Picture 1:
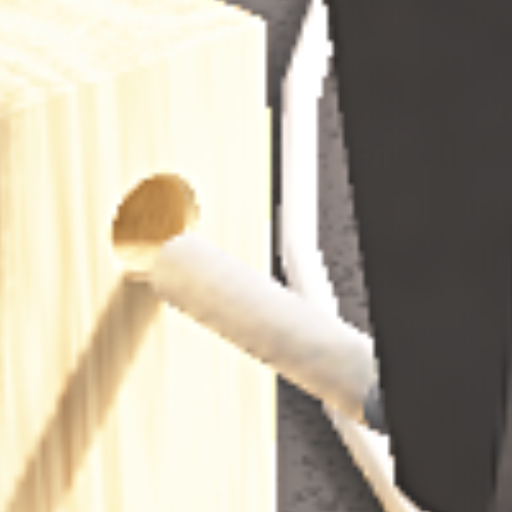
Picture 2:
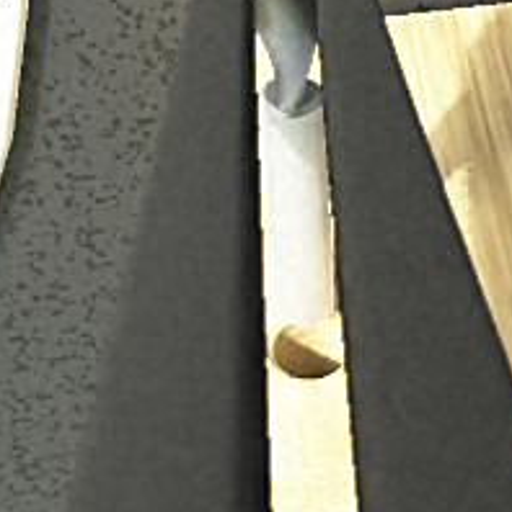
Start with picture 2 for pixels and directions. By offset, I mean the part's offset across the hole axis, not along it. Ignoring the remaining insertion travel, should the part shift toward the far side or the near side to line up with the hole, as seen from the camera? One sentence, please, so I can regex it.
It should shift toward the near side.
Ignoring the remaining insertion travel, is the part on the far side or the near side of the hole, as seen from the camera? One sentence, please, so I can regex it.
It is on the far side.
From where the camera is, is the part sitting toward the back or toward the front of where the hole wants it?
back
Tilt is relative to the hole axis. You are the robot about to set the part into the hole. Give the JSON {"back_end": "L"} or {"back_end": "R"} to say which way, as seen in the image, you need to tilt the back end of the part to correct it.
{"back_end": "L"}
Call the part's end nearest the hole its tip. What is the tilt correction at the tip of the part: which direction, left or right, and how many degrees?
Right, 3°
